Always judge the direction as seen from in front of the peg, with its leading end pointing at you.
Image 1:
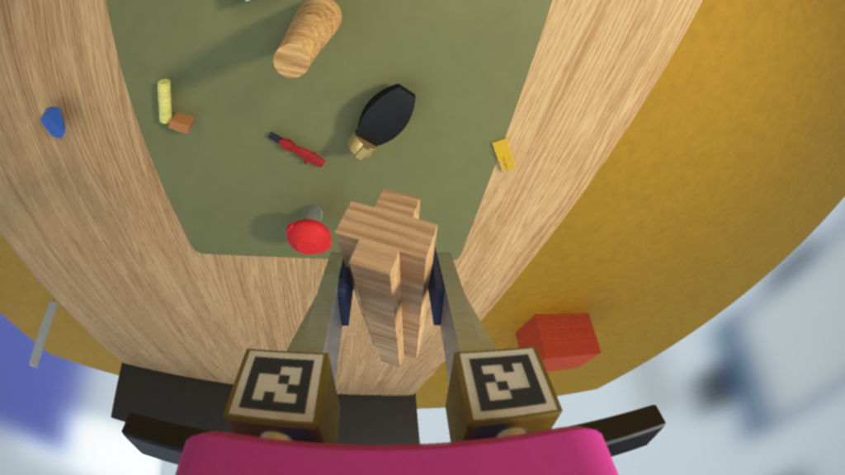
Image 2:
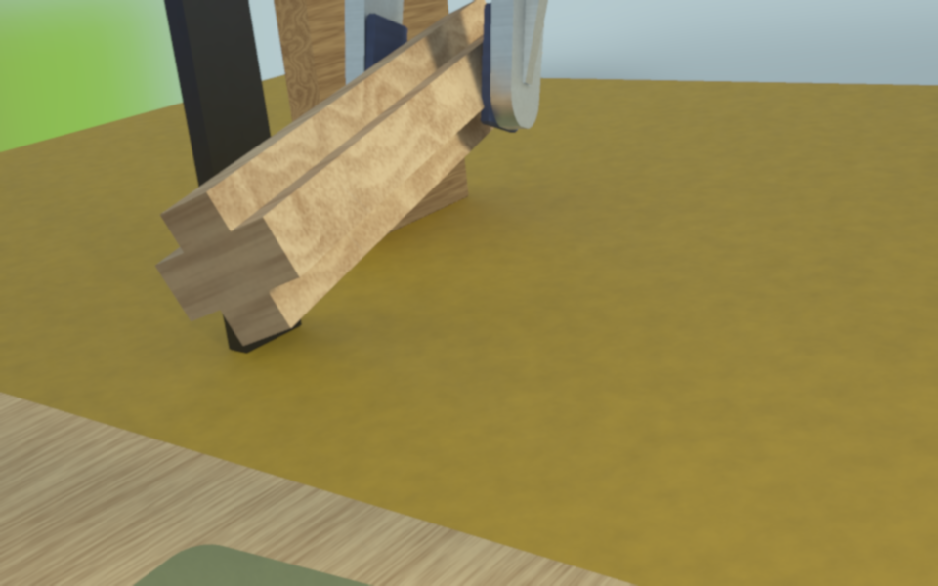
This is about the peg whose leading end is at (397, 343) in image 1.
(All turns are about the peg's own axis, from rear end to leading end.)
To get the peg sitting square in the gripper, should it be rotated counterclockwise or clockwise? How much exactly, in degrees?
19° clockwise
